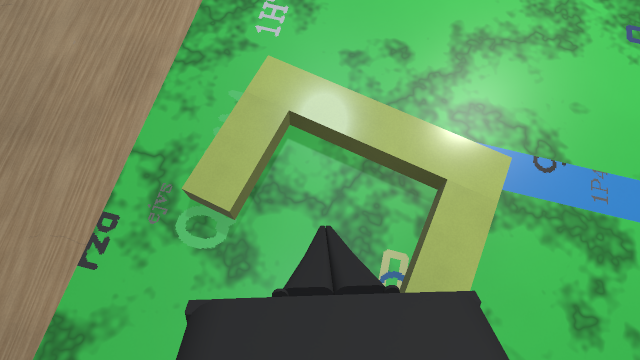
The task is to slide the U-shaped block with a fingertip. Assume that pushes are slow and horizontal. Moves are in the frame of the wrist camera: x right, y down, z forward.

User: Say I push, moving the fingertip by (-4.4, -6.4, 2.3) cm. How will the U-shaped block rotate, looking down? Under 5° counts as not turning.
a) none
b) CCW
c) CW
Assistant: c

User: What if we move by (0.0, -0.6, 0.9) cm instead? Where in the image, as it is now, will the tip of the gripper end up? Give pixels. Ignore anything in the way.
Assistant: (324, 218)

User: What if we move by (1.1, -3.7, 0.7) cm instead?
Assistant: (349, 150)
